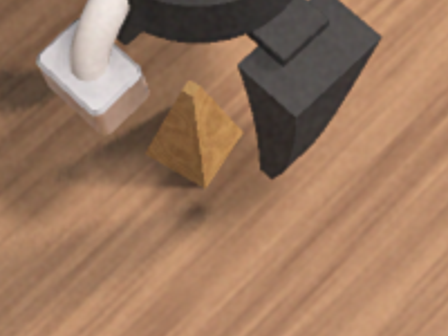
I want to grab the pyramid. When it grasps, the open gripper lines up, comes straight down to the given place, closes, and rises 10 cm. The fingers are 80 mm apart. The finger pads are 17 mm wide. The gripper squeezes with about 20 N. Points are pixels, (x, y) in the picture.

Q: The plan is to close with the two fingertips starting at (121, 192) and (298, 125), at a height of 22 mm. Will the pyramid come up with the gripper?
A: No
